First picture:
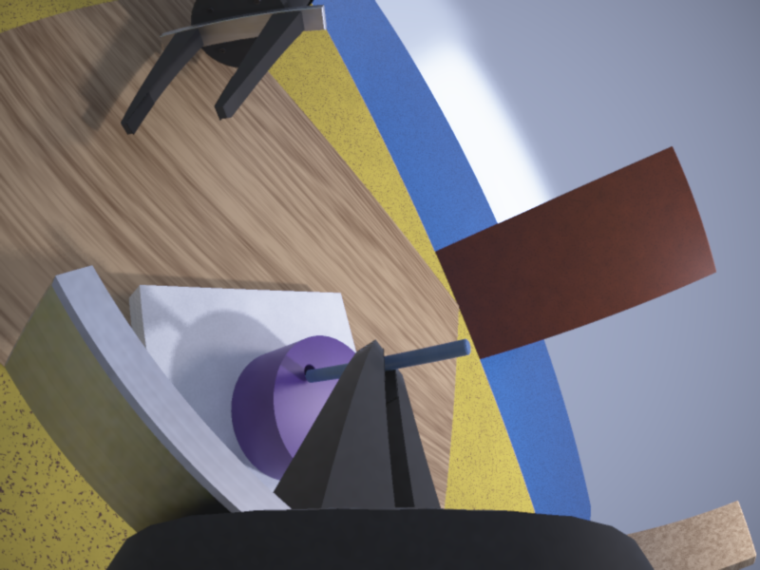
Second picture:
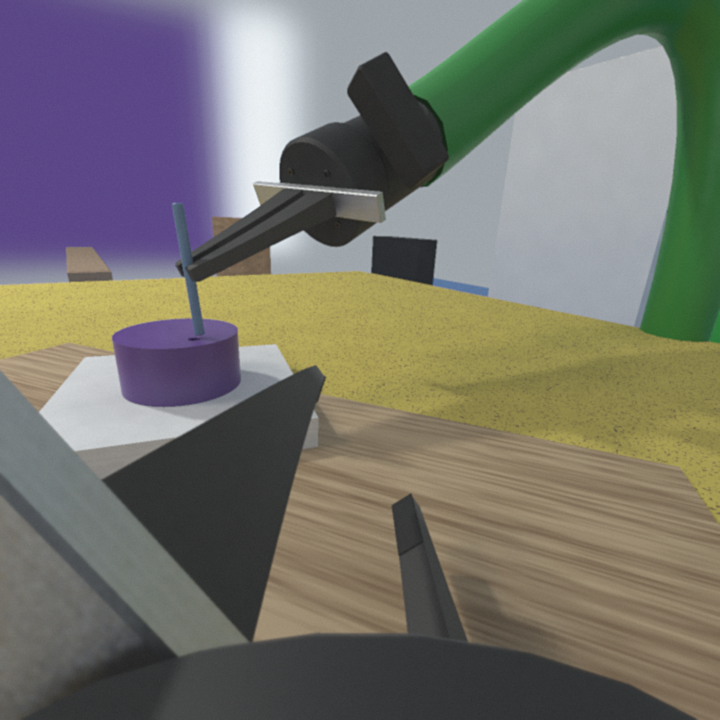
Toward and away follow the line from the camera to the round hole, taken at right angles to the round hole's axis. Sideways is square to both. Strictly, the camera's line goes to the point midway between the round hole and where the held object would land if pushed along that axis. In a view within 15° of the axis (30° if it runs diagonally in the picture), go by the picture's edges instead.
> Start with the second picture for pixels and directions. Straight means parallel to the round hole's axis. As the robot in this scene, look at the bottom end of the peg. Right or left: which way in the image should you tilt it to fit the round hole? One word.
left
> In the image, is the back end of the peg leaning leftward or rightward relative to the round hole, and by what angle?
Leftward, 4°
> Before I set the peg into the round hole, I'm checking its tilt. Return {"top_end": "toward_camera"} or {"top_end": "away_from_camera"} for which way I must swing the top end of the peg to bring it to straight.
{"top_end": "toward_camera"}
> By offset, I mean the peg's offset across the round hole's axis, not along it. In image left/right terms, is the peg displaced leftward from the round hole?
No
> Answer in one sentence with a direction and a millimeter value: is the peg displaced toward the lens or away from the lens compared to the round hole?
It is displaced 2 mm away from the lens.
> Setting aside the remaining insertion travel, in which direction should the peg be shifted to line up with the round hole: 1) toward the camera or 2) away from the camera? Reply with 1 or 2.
1
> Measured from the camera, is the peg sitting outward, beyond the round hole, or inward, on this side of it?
Outward
